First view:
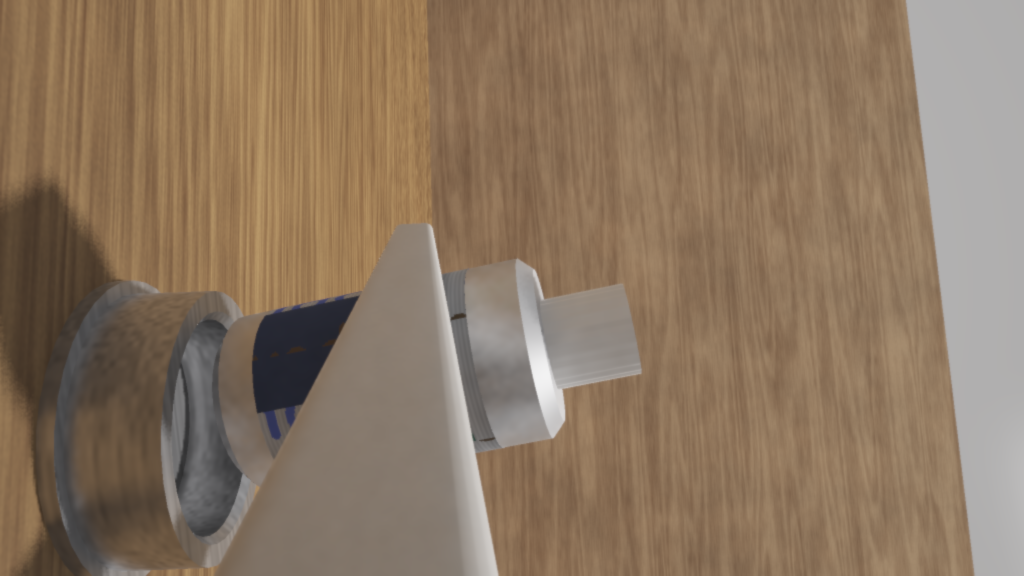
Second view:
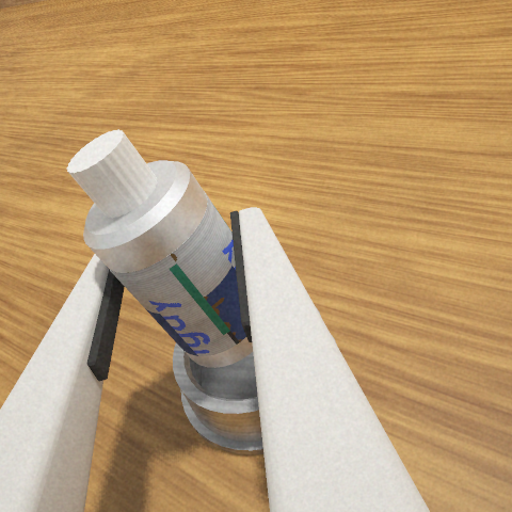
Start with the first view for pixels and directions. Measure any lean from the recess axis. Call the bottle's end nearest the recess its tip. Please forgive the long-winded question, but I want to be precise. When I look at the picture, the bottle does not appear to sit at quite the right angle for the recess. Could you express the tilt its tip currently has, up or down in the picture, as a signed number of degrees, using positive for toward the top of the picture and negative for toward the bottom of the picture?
-9°
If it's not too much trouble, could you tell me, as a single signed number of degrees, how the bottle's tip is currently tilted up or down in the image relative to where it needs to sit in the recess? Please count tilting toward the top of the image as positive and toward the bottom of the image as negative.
-9°
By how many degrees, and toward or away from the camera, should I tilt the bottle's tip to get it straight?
8 degrees, toward the camera.
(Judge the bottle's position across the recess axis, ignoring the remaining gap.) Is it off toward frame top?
Yes
